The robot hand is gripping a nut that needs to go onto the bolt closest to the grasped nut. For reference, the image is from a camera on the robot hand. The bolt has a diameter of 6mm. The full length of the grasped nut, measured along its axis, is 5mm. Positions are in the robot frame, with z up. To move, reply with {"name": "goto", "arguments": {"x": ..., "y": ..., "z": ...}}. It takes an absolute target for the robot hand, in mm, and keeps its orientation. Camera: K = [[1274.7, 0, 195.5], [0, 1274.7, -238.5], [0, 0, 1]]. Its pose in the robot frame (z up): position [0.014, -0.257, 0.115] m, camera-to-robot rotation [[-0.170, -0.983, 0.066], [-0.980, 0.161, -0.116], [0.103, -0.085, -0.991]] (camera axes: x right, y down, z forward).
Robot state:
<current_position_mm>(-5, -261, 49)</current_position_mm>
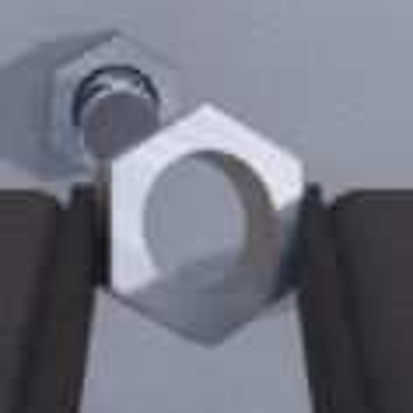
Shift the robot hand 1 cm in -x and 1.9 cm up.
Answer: {"name": "goto", "arguments": {"x": -15, "y": -261, "z": 68}}
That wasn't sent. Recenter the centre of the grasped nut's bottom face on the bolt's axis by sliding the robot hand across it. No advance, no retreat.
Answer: {"name": "goto", "arguments": {"x": -5, "y": -259, "z": 49}}
